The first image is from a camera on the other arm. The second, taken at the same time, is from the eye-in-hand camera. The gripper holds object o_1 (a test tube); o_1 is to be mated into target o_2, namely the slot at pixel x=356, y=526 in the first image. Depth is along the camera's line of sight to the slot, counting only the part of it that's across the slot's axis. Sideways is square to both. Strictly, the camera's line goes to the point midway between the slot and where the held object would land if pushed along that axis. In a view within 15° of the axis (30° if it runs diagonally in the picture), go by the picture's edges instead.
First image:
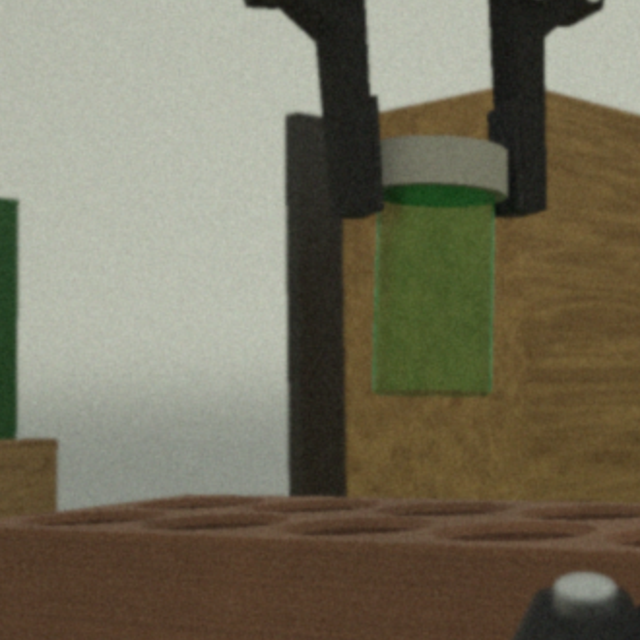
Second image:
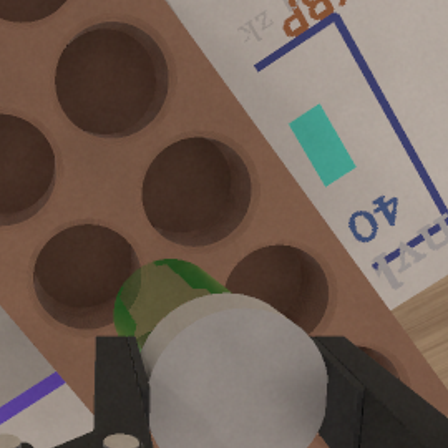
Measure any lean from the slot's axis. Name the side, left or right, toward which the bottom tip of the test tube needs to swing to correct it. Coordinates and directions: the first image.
right

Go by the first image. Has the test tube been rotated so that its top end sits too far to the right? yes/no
yes

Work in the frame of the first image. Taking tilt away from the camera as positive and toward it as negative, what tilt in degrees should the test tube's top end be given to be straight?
-2°

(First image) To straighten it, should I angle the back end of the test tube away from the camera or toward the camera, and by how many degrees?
Toward the camera, 2 degrees

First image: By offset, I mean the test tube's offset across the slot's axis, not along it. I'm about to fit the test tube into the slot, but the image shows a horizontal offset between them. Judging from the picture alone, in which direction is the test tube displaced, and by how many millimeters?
Right, 17.7 mm.

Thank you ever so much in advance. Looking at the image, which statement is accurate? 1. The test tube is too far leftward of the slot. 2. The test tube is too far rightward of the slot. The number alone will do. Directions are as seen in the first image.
2

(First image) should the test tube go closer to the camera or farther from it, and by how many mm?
closer to the camera, 4.5 mm

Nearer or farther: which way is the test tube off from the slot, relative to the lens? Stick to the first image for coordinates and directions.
Farther
